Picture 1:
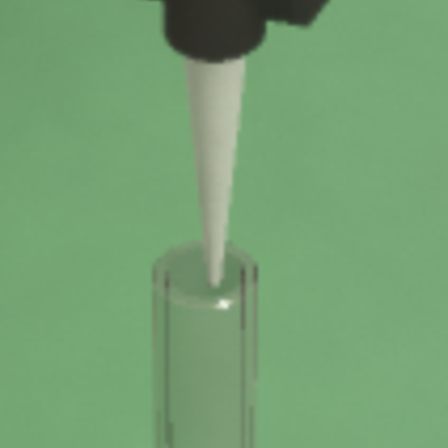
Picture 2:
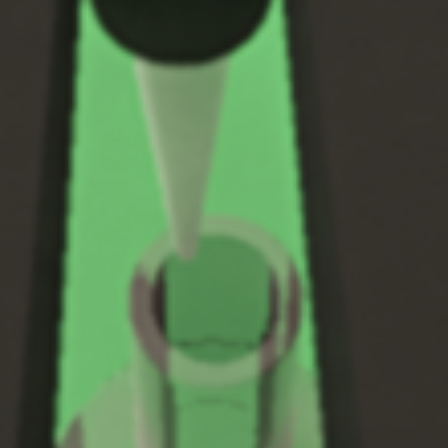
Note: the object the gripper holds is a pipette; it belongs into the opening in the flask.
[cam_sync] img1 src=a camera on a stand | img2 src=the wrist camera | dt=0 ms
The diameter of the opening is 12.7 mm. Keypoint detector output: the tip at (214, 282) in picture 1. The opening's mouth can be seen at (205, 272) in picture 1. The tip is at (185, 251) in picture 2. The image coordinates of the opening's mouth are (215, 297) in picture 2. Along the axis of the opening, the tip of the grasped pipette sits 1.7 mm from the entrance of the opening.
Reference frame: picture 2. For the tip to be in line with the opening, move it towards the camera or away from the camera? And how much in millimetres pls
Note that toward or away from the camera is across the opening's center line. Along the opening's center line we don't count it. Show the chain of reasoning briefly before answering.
Picture 2: tip at (185, 251), opening at (215, 297)
Picture 1: tip at (214, 282), opening at (205, 272)
Let g be the gap along the axis, d the offset away from picture 2's camera, and s the offset to the right in picture 2
s ≈ -2.9 mm
In picture 2 it looks 4.1 mm out along the axis: 0.4 g + 0.92 d + 0.02 s = 4.1
In picture 1 it looks -1.6 mm out along the axis: 0.77 g - 0.6 d + 0.21 s = -1.6
Solving: g = 1.7 mm, d = 3.8 mm
Answer: towards, 3.8 mm

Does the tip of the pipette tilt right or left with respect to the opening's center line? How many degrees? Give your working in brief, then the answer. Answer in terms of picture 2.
Tip at (185, 251)
30 mm back along its center line: (183, 96)
If it were straight, that would be at (183, 96)
The difference has a component of 0.0 px right
At about 11.51 px/mm, that's 0.0 / 11.51 = 0.0 mm
Its top leans asin(0.0 / 30) = 0° that way
Answer: 0°

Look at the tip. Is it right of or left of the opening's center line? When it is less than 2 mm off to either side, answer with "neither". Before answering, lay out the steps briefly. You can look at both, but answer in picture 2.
Tip at (185, 251), opening at (215, 297)
Gap along the axis ≈ 1.7 mm
Pushed straight in, it lands at (186, 258)
Its miss has a component of 29.6 px left
Scale that way ≈ 10.2 px/mm
Offset = 29.6 / 10.2 = 2.9 mm
Answer: left

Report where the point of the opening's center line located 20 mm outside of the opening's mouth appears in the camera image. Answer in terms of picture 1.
(205, 173)

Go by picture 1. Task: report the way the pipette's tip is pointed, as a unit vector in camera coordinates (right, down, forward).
[0.03, 0.73, 0.68]

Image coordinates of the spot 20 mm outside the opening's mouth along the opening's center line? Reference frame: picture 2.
(216, 201)

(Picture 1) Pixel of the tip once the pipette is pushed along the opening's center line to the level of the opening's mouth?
(214, 290)
